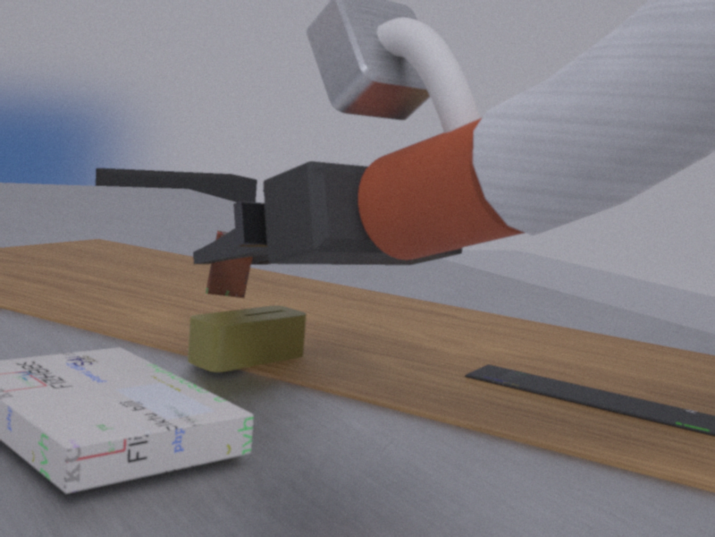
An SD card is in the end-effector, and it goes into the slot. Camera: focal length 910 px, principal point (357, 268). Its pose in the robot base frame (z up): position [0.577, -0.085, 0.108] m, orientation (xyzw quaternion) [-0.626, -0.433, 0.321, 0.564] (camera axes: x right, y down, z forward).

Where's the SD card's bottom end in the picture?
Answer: (225, 296)
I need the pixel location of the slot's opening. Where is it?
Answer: (265, 313)
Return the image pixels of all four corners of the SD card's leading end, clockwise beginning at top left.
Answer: (205, 293), (241, 297), (244, 298), (207, 294)
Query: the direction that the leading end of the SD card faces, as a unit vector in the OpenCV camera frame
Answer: [-0.20, 0.98, 0.03]
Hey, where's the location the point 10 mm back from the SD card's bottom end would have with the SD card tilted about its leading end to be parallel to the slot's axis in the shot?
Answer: (226, 276)
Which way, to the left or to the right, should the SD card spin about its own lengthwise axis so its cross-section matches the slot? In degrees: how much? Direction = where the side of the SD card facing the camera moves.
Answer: 1.5 degrees right
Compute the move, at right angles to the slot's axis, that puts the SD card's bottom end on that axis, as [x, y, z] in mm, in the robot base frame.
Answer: [29.6, 11.4, 0.0]
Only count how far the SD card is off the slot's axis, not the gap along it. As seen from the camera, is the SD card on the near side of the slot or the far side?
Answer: far
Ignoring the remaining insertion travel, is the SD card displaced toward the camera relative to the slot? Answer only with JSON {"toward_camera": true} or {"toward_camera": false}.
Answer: {"toward_camera": false}
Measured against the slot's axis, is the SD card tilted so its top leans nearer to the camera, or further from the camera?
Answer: Further
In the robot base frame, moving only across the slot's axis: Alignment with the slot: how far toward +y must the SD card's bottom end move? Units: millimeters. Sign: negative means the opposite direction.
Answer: 11.4
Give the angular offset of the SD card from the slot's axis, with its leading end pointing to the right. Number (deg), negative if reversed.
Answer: -7.2
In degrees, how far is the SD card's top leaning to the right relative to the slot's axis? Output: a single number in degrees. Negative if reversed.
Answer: 7.2
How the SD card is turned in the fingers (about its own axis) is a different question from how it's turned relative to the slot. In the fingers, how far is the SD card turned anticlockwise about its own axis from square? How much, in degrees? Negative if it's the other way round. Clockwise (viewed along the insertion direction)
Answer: 9.3
